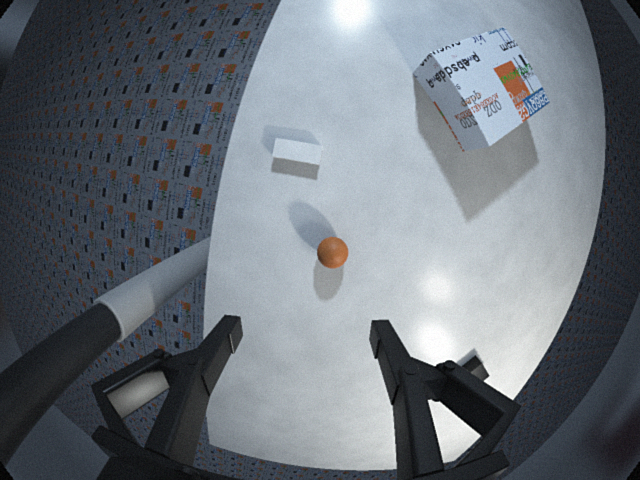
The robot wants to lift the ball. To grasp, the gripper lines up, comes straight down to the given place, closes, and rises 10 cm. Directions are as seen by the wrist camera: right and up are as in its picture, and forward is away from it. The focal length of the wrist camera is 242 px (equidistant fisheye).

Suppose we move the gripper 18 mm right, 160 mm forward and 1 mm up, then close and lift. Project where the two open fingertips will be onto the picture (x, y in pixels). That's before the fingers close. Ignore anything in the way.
(302, 276) and (357, 276)

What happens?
The fingers miss it, and close on air.

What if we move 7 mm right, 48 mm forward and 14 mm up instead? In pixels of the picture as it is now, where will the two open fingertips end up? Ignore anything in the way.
(274, 282) and (367, 284)

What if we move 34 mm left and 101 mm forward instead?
(241, 285) and (308, 288)

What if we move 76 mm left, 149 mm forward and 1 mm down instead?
(220, 277) and (271, 280)

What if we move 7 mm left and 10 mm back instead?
(220, 331) and (358, 338)

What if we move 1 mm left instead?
(239, 325) and (367, 330)

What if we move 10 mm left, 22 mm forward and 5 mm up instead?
(236, 303) and (345, 307)

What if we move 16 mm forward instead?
(251, 316) and (364, 319)

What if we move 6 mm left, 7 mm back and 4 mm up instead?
(223, 321) and (359, 327)
